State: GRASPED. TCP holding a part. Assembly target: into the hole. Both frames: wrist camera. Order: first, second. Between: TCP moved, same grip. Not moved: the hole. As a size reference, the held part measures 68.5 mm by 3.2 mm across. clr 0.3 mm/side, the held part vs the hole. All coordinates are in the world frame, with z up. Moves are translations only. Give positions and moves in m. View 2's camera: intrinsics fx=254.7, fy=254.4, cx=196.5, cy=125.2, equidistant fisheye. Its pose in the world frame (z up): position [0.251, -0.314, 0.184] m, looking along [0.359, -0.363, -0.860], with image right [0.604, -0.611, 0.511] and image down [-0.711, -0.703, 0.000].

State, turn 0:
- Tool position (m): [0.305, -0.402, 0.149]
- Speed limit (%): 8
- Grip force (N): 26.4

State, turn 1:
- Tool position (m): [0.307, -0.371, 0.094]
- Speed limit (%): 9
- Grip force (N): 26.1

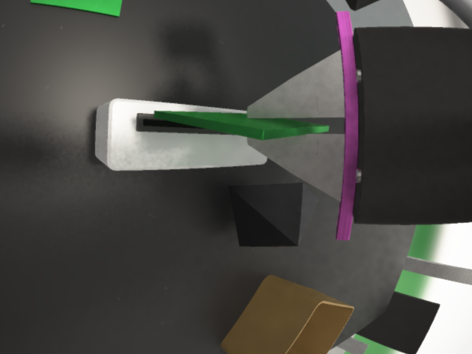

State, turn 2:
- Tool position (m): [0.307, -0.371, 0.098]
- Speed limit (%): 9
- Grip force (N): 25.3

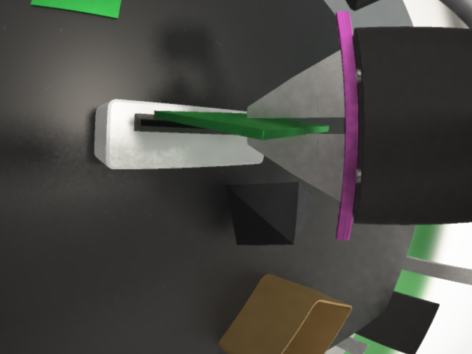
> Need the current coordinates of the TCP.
[0.307, -0.371, 0.098]

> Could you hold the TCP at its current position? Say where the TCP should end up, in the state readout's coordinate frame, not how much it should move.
[0.307, -0.371, 0.098]

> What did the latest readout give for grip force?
25.3 N
